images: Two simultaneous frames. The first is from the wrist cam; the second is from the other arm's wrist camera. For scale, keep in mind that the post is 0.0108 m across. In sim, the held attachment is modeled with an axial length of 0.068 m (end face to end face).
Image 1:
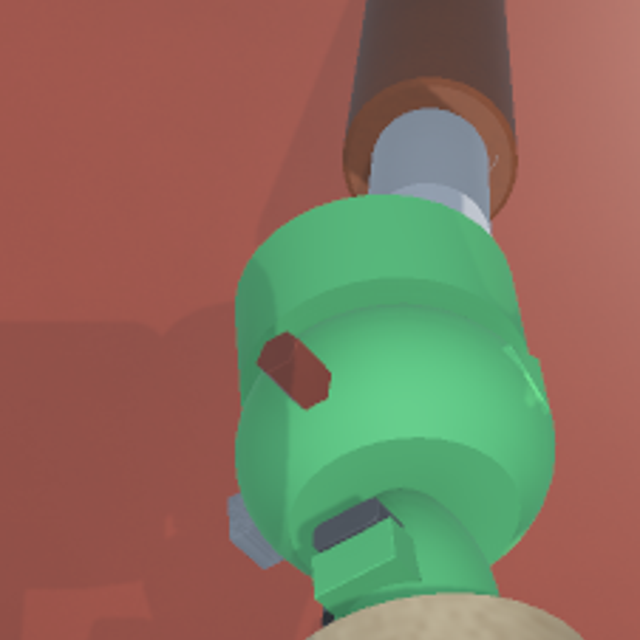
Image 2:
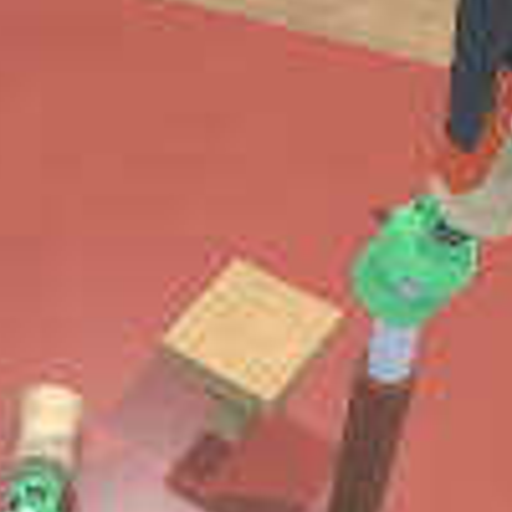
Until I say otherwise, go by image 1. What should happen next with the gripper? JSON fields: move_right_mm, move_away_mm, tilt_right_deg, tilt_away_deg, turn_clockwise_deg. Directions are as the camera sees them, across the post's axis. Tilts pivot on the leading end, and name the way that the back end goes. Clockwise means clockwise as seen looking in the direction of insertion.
{"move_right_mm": 3.9, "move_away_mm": -0.1, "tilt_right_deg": -8, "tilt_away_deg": -18, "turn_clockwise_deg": 0}
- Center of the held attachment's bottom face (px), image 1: (374, 302)
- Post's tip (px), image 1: (427, 243)
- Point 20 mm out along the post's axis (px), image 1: (423, 340)
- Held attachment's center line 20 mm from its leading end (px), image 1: (400, 484)
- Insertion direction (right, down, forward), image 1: [-0.01, -0.45, 0.89]
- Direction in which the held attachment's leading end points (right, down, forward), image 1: [-0.13, -0.70, 0.71]
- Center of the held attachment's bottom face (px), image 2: (394, 286)
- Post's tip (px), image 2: (399, 316)
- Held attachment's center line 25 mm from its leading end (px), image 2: (443, 231)
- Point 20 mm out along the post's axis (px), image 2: (412, 260)
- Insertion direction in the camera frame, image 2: [-0.01, 0.64, 0.77]
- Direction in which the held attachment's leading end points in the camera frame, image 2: [-0.28, 0.46, 0.84]
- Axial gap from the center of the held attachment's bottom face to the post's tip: 13 mm
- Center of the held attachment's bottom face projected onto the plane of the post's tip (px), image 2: (386, 322)
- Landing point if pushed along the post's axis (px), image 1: (380, 242)
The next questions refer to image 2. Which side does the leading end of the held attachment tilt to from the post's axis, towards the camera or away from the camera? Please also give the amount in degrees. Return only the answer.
6.8° away
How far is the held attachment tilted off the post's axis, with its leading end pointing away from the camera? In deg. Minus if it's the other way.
+6.8
